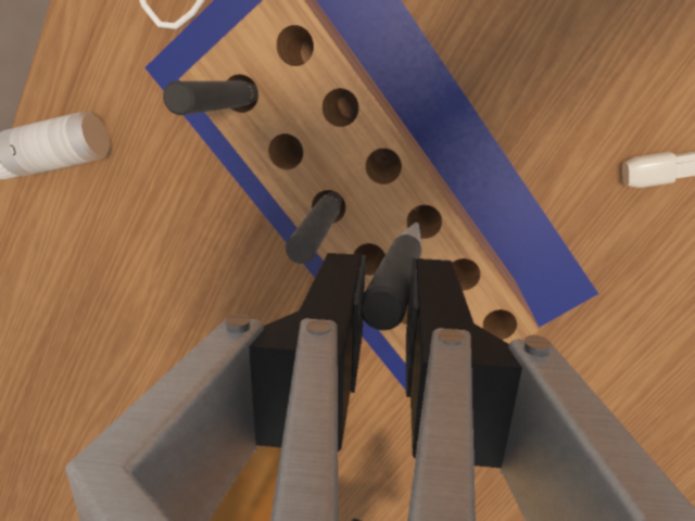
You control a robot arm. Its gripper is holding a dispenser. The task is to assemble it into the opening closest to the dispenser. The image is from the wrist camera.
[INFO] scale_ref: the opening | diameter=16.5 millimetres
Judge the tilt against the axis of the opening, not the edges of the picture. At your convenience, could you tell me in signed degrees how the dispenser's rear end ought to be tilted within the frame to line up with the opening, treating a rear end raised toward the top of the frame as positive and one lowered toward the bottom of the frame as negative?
-5°
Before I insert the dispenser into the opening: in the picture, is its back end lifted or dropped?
Lifted
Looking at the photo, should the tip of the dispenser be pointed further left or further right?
It should be pointed further left.
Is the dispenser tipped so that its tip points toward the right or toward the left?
Its tip points toward the right.
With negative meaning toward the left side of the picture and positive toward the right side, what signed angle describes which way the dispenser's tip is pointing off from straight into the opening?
+5°
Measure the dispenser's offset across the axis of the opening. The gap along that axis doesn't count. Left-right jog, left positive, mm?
-4 mm
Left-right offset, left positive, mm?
4 mm
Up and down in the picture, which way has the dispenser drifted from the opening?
Up
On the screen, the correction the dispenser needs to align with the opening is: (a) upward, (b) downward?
(b) downward
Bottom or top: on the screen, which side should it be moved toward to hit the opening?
bottom
